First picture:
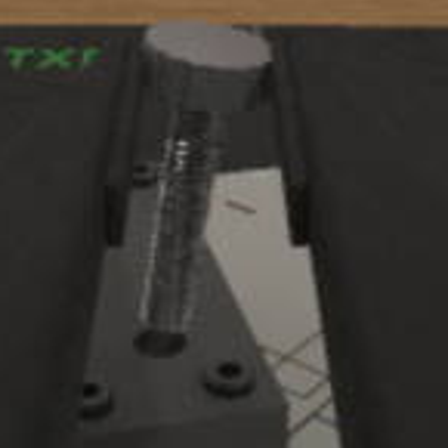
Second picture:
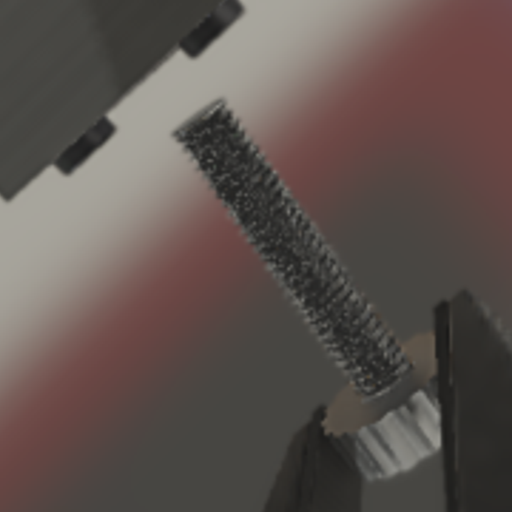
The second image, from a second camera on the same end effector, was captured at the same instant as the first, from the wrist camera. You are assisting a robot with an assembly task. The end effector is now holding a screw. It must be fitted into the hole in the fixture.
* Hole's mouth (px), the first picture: (160, 342)
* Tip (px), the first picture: (165, 320)
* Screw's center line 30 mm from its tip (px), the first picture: (204, 81)
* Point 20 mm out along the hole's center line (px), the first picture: (158, 192)
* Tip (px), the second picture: (196, 115)
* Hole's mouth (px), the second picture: (168, 56)
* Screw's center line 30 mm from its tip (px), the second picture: (391, 386)
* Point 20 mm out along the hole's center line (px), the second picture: (322, 218)
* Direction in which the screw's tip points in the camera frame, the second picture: [-0.56, -0.82, -0.14]
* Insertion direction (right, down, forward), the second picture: [-0.68, -0.73, -0.10]
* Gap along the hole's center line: 5 mm
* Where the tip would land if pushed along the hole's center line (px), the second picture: (153, 70)
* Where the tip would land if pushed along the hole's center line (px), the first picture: (165, 360)
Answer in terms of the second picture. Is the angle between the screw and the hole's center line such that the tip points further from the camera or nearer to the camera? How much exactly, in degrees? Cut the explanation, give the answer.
Nearer, 3 degrees
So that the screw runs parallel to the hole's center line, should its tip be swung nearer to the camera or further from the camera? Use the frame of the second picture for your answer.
Further
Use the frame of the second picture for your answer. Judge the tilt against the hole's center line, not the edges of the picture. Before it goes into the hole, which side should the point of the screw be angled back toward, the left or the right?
It should be angled back toward the left.
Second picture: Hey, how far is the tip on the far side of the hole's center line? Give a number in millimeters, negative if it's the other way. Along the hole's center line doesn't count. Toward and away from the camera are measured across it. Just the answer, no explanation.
-3
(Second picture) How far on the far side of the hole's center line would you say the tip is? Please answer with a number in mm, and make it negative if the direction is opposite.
-3
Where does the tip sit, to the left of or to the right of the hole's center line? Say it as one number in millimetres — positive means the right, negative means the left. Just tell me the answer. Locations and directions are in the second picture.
-2
